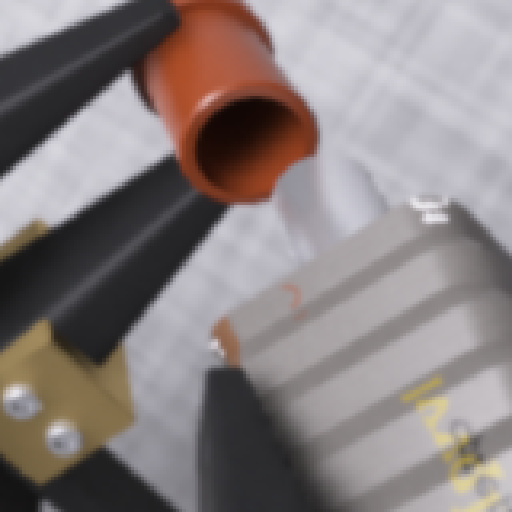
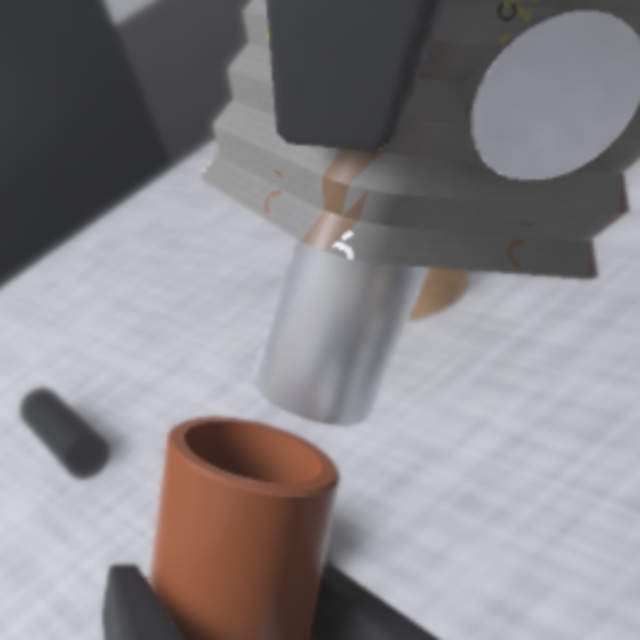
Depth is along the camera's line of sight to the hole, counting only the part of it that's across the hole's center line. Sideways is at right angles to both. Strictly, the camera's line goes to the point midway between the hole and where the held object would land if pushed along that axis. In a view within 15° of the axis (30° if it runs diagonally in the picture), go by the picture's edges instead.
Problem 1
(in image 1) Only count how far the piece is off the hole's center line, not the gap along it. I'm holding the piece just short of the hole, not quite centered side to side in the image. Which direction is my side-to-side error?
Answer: Rightward.

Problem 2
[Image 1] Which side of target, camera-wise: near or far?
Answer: Far.

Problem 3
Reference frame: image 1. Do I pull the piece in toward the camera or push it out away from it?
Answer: Pull it in toward the camera, 5.9 mm.

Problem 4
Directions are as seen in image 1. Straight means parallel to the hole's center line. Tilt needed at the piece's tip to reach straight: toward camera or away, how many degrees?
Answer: Away, 6°

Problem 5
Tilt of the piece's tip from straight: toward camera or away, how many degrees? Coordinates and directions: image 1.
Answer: Toward, 6°

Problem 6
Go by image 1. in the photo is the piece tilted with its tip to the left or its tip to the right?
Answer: right

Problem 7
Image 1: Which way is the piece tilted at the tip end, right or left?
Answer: Right

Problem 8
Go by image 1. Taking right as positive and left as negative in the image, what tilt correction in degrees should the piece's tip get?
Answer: -6°
